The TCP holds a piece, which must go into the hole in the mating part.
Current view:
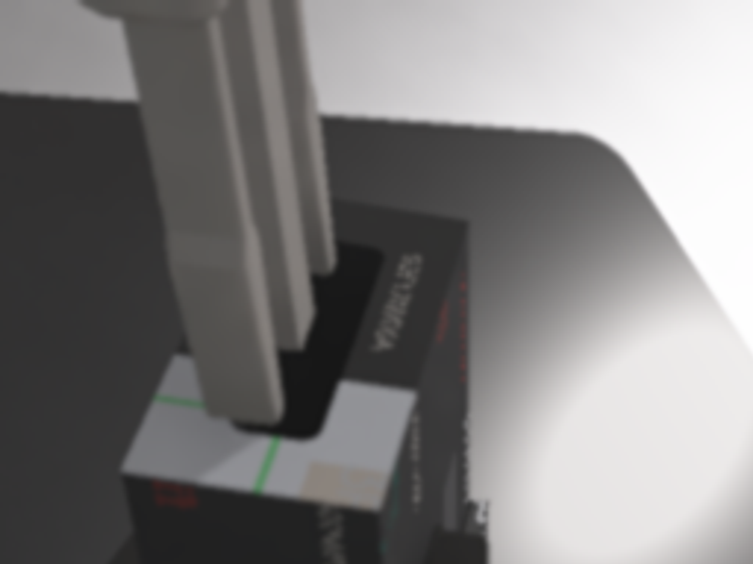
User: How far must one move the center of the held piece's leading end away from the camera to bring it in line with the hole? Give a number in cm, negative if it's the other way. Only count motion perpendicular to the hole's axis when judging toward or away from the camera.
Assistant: 0.01
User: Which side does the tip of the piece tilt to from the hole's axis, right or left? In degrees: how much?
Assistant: 2.5° right
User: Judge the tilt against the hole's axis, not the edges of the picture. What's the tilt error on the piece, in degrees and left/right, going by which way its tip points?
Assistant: 2.5° right
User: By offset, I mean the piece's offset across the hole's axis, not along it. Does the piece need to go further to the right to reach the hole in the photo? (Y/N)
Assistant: Y
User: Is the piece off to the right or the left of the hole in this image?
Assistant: The left
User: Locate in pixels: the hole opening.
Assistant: x=311, y=334
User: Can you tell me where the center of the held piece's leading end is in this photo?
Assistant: x=273, y=333
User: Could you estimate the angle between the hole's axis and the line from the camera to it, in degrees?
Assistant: 51.0
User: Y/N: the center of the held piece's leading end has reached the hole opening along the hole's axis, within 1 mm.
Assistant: Yes
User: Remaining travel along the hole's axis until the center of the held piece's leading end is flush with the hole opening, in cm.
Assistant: 0.03 cm
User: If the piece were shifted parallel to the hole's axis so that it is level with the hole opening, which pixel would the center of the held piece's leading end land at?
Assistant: x=273, y=336
